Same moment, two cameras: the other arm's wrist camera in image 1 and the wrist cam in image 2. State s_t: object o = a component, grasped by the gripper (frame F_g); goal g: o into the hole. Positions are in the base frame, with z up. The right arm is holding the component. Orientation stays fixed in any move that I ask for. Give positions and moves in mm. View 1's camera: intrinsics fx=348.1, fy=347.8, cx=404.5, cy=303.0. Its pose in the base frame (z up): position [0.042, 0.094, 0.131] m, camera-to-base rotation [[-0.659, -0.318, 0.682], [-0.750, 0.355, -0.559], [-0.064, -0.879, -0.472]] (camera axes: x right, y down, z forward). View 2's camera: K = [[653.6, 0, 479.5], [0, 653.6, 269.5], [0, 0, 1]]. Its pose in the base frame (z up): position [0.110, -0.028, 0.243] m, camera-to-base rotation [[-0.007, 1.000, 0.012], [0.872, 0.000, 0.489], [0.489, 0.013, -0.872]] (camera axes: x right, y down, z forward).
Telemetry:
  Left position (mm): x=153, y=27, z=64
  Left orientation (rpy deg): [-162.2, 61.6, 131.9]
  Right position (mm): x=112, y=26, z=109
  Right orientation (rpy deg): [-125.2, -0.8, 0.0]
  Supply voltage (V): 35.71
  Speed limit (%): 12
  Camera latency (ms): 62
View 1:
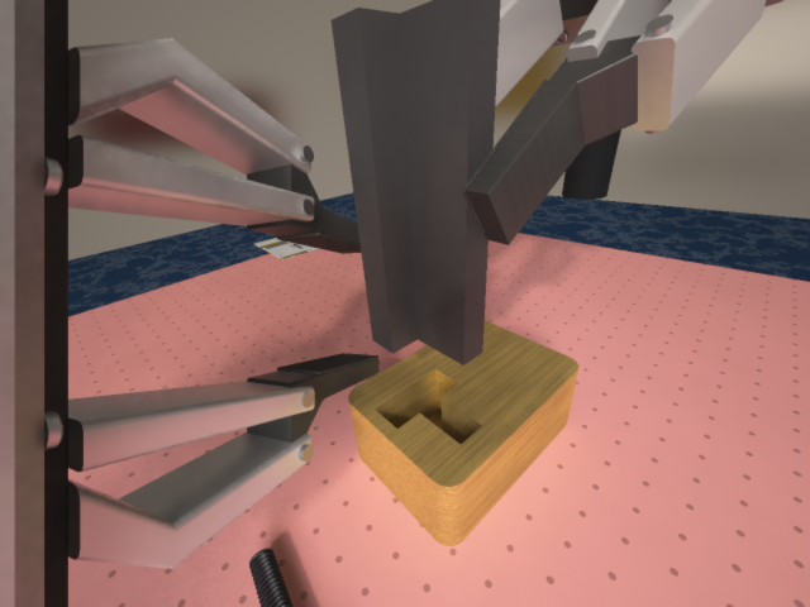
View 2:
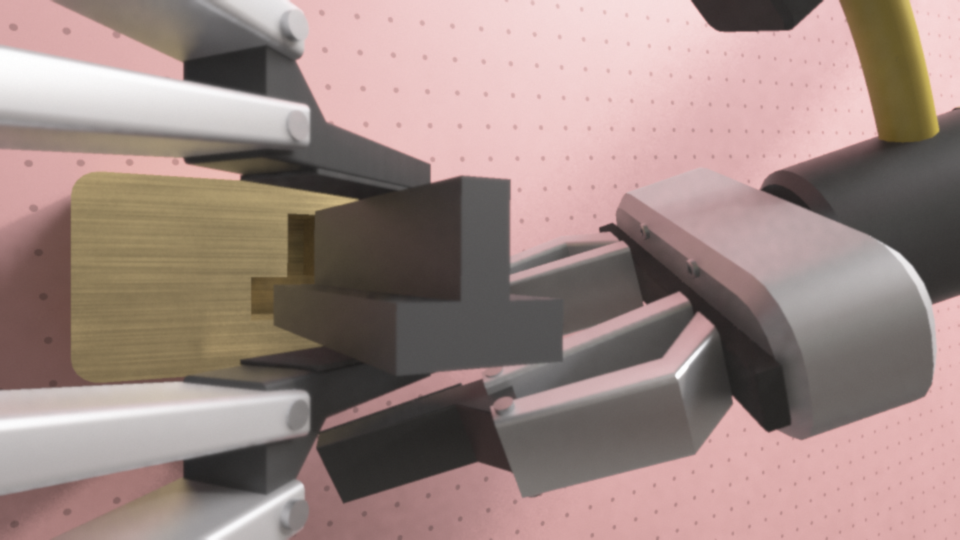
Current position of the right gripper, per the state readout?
x=112, y=26, z=109

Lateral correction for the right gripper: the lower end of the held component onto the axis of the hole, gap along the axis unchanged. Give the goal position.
x=112, y=27, z=109
